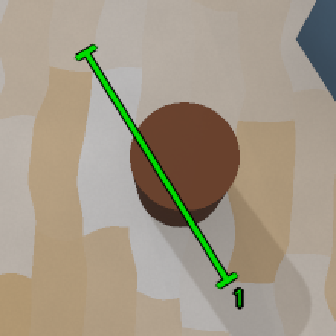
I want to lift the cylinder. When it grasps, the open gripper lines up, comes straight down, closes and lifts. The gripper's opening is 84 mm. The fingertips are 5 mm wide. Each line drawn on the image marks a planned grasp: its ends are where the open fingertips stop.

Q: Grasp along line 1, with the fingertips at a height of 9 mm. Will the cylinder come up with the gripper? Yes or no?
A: Yes
